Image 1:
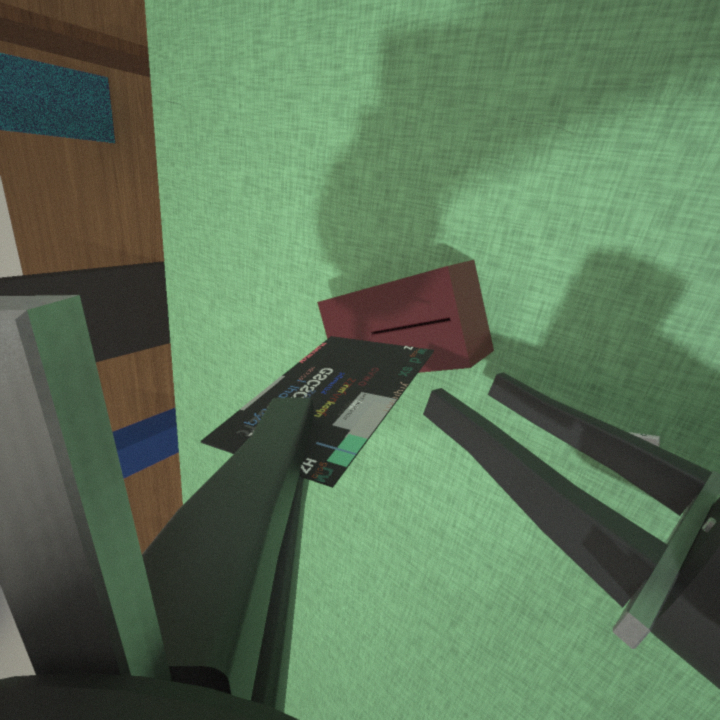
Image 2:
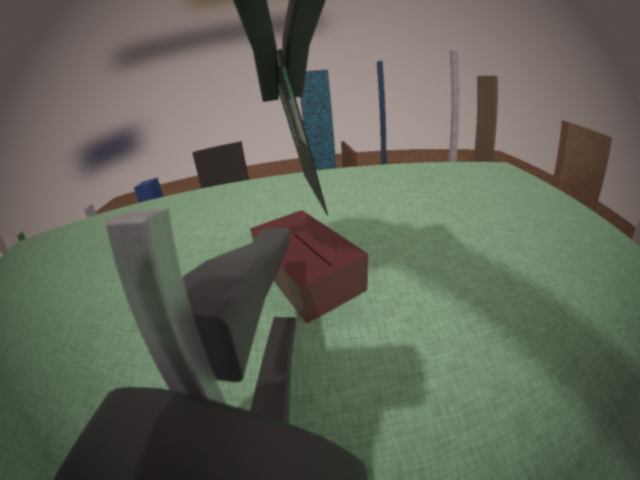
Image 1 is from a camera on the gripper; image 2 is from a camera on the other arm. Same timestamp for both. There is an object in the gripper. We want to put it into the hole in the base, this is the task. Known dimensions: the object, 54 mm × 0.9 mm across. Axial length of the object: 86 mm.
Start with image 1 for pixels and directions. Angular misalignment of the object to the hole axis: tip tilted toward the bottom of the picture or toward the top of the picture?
Up
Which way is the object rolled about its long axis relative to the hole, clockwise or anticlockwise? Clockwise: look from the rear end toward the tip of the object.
Clockwise
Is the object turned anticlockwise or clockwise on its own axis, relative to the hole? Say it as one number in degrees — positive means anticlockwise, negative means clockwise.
-17.4
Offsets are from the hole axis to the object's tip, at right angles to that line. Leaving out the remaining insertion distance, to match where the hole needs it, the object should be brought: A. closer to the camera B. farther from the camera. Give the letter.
B
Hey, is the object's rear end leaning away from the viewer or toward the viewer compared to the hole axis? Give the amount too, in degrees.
2.2° toward
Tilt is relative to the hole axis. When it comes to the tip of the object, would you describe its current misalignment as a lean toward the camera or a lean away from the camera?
Away
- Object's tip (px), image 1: (379, 343)
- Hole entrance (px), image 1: (407, 327)
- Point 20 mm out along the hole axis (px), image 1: (388, 335)
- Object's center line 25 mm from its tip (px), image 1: (353, 368)
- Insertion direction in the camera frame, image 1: [0.60, -0.27, 0.75]
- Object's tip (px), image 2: (314, 193)
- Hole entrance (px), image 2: (310, 247)
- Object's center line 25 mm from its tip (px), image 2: (304, 157)
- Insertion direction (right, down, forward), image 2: [0.09, 0.85, 0.53]
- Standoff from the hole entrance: 47.7 mm
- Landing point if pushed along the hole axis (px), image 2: (321, 255)
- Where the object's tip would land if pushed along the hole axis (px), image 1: (427, 322)
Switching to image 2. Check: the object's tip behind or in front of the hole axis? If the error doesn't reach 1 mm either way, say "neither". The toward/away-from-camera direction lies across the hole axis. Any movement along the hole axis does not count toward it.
In front
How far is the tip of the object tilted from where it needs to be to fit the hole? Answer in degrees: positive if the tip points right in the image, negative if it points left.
+8.8°
